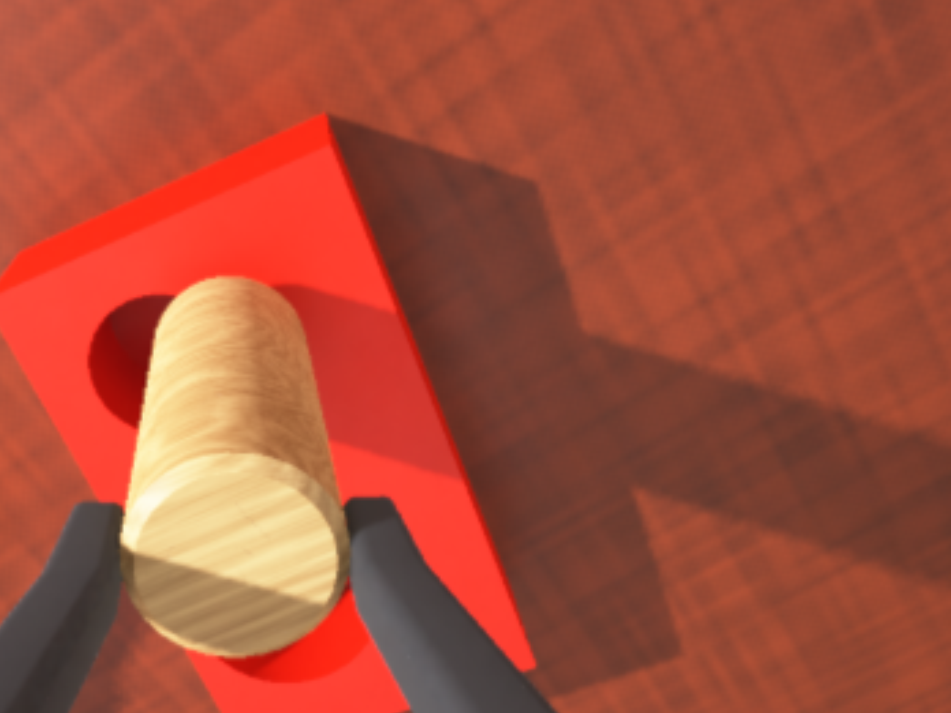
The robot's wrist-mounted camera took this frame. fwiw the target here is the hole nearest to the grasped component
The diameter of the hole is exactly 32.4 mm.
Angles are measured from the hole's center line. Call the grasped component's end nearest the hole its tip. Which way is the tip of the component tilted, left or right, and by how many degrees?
Left, 2 degrees

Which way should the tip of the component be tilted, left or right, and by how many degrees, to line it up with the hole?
Right, 2 degrees

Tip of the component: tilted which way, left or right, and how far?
2° to the left

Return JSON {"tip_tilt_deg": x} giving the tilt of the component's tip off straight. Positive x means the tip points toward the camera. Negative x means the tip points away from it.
{"tip_tilt_deg": -3}

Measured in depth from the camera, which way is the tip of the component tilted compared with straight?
Away from the camera

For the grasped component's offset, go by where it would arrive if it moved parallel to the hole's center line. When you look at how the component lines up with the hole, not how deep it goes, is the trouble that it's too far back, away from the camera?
No

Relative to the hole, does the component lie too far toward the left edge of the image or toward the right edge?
It lies too far toward the right edge.
